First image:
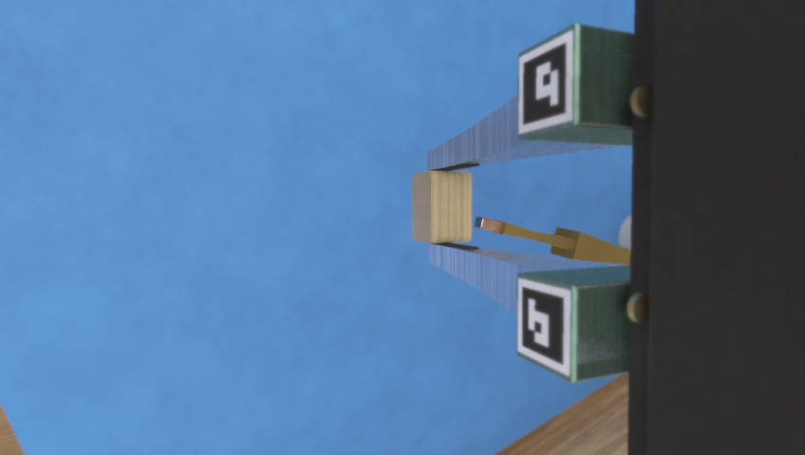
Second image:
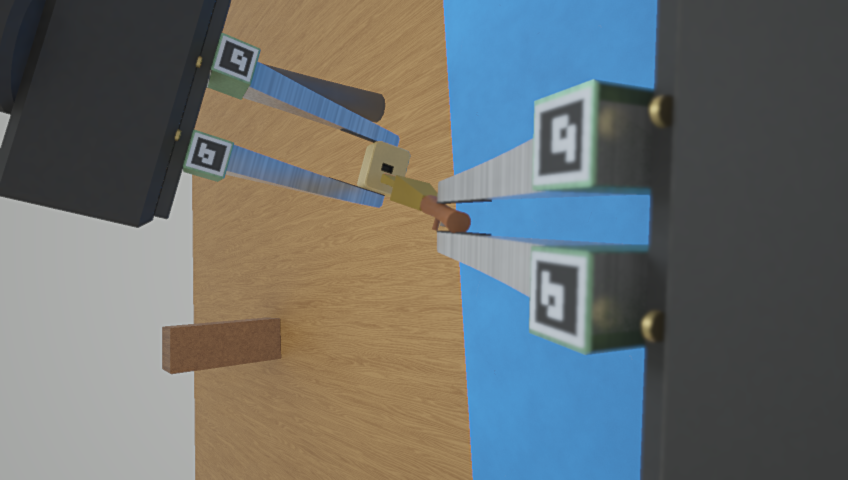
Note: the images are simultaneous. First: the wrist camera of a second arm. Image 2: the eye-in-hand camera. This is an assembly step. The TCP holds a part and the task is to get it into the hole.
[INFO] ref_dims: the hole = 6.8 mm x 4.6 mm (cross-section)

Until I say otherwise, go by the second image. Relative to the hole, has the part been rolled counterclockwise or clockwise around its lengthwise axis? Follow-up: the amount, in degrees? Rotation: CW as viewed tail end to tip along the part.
4° counterclockwise
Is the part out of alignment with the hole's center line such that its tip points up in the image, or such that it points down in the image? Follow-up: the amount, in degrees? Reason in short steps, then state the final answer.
Tip at (388, 178)
50 mm back along its center line: (416, 196)
If it were straight, that would be at (427, 170)
The difference has a component of 22.3 px down in the image
At about 2.38 px/mm, that's 22.3 / 2.38 = 9.4 mm
Its tail end leans asin(9.4 / 50) = 11° that way, so its tip points up in the image
Answer: 11° up
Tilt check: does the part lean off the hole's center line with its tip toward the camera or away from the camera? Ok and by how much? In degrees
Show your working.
Tip at (388, 178)
50 mm back along its center line: (416, 196)
If it were straight, that would be at (427, 170)
The difference has a component of 14.3 px toward the camera
At about 2.17 px/mm, that's 14.3 / 2.17 = 6.6 mm
Its tail end leans asin(6.6 / 50) = 8° that way, so its tip points away from the camera
Answer: 8° away
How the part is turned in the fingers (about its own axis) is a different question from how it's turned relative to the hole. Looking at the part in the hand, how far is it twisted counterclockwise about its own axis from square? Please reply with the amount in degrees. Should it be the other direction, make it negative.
-11
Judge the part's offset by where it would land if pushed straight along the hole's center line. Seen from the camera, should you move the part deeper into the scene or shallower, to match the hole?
Deeper
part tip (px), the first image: (478, 222)
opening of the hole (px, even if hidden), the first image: (461, 206)
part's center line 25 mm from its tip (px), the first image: (533, 235)
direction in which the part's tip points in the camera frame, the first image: [-0.94, -0.21, -0.28]
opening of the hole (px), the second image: (387, 168)
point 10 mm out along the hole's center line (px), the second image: (393, 166)
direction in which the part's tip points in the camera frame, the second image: [-0.31, -0.27, 0.91]
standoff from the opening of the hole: 7.2 mm
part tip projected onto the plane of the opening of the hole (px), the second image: (384, 179)
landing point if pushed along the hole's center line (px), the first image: (461, 222)
